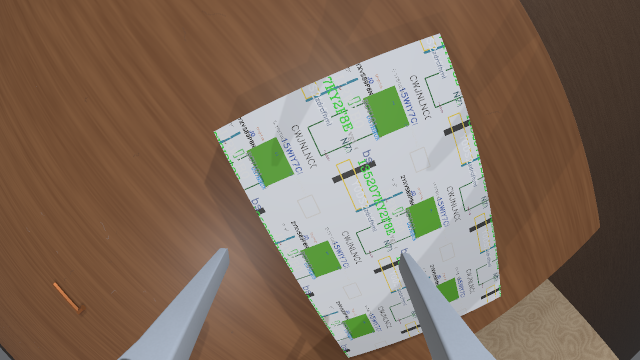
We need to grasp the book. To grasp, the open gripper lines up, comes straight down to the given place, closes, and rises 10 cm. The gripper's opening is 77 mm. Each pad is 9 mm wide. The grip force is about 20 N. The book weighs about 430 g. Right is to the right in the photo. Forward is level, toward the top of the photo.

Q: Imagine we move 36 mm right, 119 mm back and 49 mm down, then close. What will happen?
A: It slips out as the fingers close.

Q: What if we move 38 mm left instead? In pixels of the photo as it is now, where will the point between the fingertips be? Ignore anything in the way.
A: (229, 257)

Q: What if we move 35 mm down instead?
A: (315, 223)

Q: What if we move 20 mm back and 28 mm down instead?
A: (315, 261)
